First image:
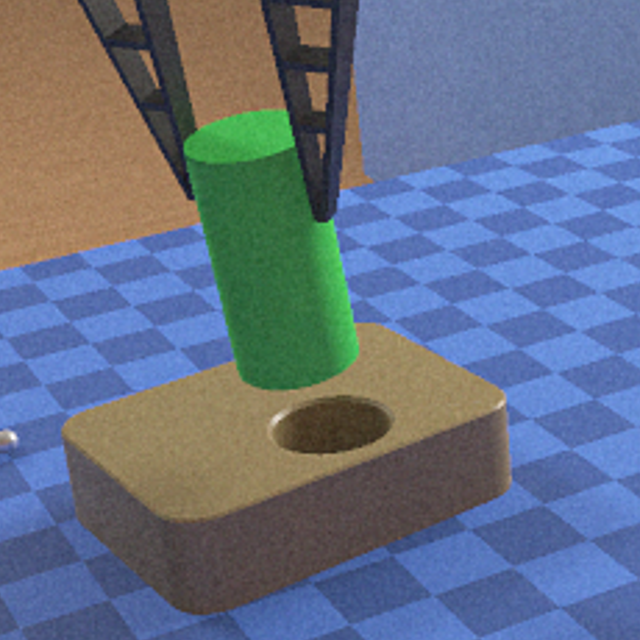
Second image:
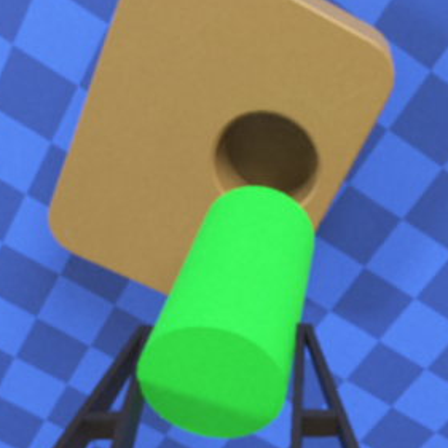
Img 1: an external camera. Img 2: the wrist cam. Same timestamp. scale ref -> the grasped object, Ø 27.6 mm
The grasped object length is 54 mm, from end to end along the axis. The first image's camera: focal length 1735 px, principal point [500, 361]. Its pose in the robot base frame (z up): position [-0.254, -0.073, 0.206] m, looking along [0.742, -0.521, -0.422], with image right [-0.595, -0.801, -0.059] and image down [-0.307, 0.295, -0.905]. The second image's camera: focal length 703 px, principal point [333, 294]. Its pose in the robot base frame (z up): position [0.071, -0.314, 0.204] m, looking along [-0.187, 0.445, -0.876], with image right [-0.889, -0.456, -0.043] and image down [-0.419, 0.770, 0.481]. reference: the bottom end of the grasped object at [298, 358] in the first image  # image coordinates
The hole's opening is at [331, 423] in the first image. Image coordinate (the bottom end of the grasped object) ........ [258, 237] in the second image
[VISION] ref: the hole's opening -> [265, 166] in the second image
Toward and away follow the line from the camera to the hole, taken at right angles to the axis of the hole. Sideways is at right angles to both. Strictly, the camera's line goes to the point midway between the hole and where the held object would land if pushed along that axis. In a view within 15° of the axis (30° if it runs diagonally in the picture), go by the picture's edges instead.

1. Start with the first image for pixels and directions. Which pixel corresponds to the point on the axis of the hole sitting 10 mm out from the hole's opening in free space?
[326, 385]
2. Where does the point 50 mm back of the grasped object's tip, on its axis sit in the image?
[252, 152]
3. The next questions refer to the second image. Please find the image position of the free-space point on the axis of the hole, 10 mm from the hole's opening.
[260, 179]
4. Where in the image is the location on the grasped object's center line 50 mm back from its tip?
[216, 371]
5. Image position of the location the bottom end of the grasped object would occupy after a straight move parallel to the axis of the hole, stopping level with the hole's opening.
[269, 204]
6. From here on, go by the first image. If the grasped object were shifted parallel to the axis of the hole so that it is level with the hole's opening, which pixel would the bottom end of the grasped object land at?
[308, 444]
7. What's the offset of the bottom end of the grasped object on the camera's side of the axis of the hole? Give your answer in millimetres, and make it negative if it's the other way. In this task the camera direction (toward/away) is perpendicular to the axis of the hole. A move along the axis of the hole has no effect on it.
+9.2
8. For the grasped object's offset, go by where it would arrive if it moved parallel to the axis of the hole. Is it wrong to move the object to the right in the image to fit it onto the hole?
No
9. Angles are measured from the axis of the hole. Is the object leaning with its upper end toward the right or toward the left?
Its upper end is leaning toward the left.
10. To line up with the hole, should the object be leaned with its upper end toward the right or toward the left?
Its upper end should be leaned toward the right.
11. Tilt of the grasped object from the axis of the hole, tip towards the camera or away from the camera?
Away
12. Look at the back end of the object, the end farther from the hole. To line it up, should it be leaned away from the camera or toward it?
Away
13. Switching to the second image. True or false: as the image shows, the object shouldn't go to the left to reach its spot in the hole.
False
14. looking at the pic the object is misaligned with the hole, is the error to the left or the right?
to the right
